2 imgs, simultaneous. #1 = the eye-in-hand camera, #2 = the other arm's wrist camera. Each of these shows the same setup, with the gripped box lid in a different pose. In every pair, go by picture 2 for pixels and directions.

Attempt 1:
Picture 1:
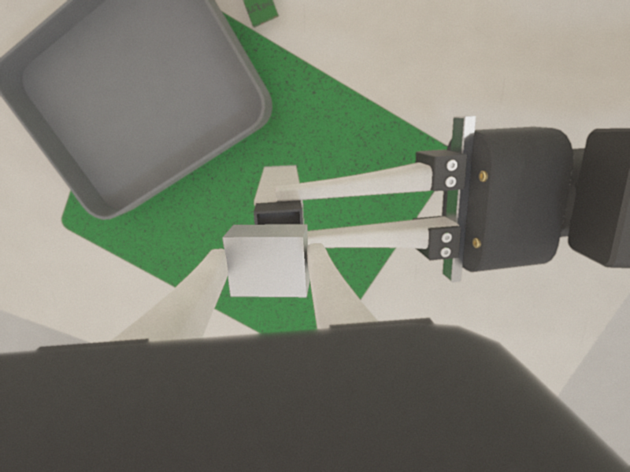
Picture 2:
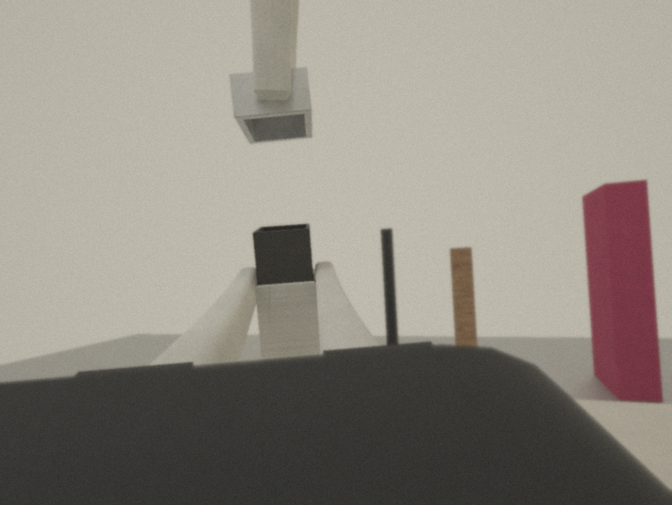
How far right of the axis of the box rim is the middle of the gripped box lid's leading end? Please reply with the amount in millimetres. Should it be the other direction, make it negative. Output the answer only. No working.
+0.8

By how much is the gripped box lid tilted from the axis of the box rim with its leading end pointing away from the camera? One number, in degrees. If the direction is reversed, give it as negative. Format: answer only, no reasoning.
-10

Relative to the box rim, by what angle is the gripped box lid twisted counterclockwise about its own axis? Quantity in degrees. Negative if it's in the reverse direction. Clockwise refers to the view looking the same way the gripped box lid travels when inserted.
0

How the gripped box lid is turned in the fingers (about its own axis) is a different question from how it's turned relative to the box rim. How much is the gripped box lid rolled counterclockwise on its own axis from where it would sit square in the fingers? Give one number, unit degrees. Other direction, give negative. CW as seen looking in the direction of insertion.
0

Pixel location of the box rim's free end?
[283, 227]

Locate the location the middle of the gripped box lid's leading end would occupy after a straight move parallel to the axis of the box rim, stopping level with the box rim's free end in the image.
[285, 226]

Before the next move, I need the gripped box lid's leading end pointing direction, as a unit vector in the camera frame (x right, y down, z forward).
[0.11, 0.99, -0.02]

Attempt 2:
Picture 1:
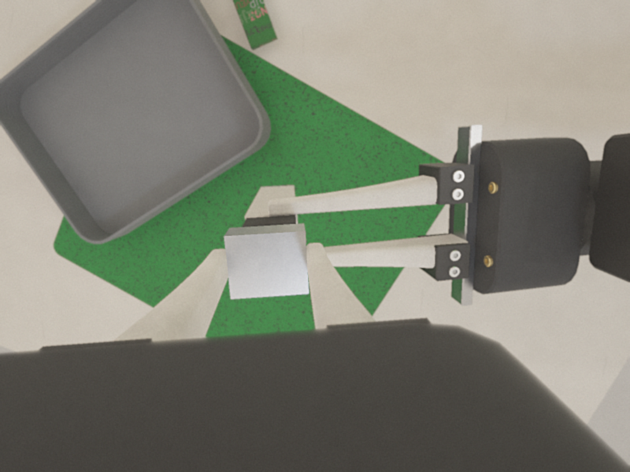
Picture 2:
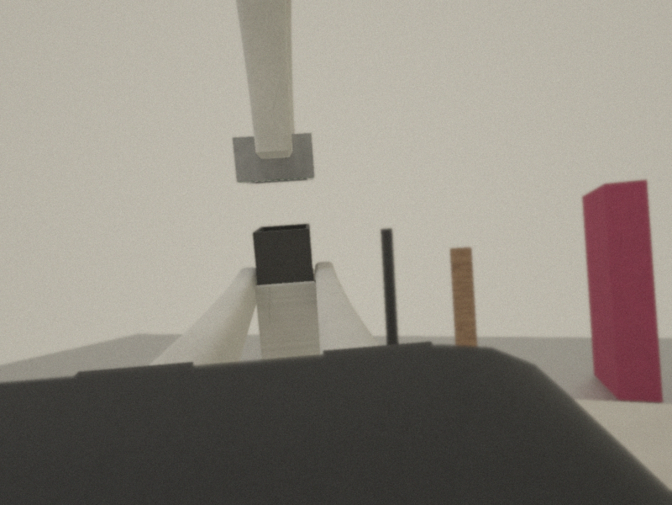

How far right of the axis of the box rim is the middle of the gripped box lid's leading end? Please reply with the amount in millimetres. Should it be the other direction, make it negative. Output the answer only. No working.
0.0

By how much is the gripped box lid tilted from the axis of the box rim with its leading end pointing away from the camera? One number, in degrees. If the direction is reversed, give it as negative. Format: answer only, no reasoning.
0

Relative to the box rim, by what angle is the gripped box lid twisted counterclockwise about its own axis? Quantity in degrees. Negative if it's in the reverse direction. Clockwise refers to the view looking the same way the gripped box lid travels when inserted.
0

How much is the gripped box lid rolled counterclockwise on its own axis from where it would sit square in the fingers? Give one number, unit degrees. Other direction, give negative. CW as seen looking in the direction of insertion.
0

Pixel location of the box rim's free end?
[283, 227]

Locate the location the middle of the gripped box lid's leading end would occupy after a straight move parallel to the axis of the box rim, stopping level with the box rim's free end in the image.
[283, 227]

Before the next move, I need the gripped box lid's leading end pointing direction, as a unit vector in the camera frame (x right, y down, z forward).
[0.07, 0.99, 0.15]

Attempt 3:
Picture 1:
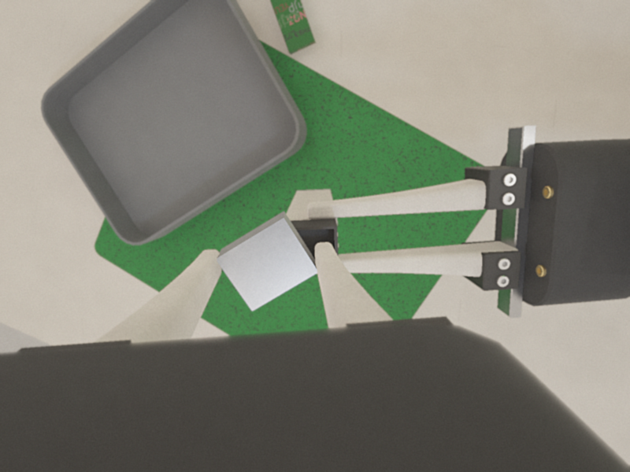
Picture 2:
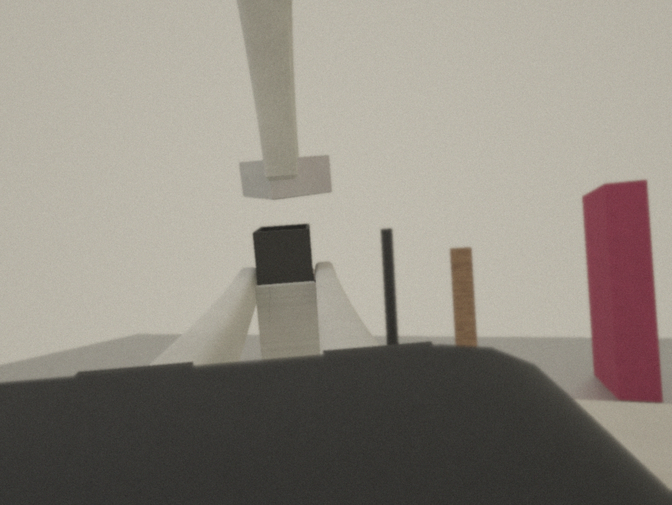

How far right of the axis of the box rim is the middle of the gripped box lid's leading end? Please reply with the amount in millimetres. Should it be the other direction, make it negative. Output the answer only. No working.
+1.9

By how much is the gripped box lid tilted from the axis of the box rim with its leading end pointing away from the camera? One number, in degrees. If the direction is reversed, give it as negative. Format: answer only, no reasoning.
+4

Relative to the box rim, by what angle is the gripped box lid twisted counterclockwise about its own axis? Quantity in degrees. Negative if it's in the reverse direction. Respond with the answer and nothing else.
+28

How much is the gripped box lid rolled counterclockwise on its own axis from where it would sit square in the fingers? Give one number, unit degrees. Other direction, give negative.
+28

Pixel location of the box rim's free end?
[283, 227]

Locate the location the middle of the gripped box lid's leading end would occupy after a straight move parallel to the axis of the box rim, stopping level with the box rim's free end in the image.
[288, 223]

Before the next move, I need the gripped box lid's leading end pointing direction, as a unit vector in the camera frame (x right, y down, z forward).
[0.08, 0.97, 0.22]

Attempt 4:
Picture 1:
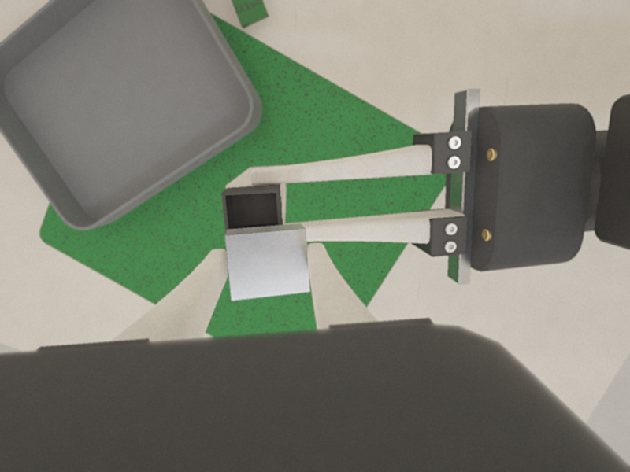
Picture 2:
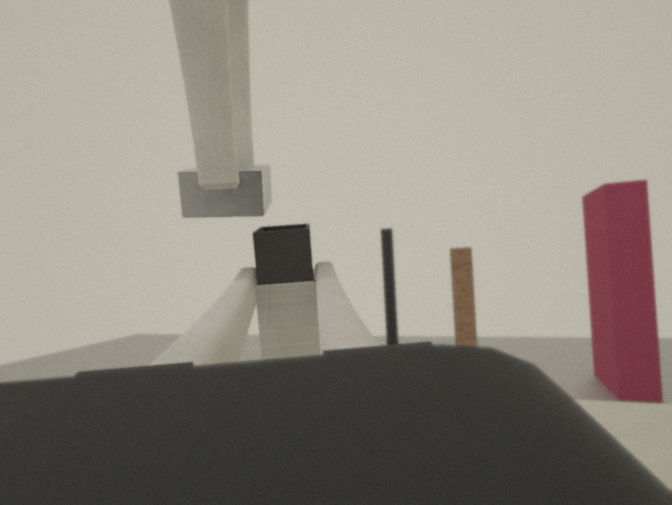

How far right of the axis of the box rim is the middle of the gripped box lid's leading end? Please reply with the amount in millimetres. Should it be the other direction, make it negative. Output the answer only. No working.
-15.7

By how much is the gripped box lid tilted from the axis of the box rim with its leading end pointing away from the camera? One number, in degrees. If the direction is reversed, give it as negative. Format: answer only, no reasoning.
+7

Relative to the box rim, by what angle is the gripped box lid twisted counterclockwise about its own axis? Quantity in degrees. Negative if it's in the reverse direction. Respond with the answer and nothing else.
0

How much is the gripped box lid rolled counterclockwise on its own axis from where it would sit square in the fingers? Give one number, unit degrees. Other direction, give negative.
0

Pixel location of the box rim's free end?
[283, 227]

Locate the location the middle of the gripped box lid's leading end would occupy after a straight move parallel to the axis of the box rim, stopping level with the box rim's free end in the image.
[234, 232]

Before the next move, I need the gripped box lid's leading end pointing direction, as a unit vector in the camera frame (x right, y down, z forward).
[0.00, 0.96, 0.26]

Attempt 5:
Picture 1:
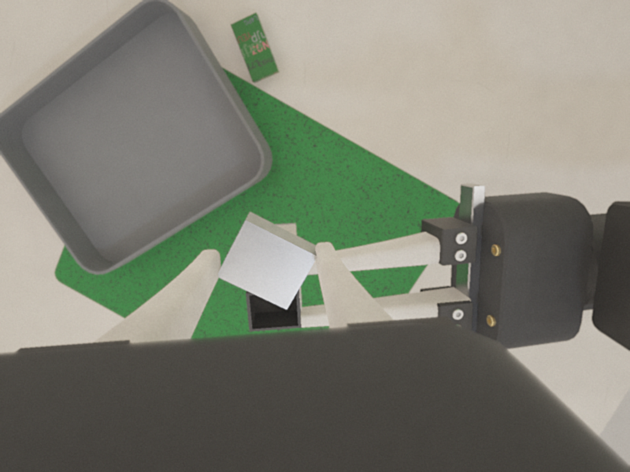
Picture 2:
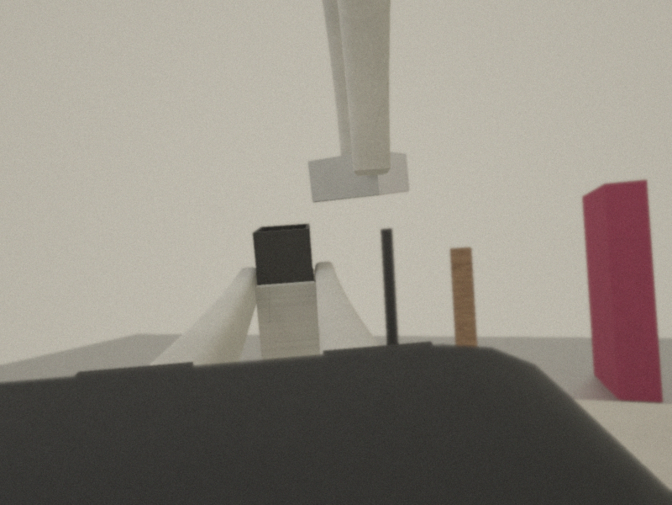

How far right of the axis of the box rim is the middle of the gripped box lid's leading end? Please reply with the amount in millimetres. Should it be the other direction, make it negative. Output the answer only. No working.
+27.0

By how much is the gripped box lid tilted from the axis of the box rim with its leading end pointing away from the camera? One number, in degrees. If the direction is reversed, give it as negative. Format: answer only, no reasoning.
-1

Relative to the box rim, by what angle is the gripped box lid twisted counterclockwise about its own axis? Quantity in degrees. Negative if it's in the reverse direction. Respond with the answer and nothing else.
-32

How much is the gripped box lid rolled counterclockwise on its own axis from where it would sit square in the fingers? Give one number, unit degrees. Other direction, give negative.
-32

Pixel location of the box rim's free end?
[283, 227]

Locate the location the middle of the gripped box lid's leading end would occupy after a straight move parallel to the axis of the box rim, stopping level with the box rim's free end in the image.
[364, 221]

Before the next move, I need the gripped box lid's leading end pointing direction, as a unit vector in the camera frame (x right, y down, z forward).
[0.11, 0.98, 0.13]
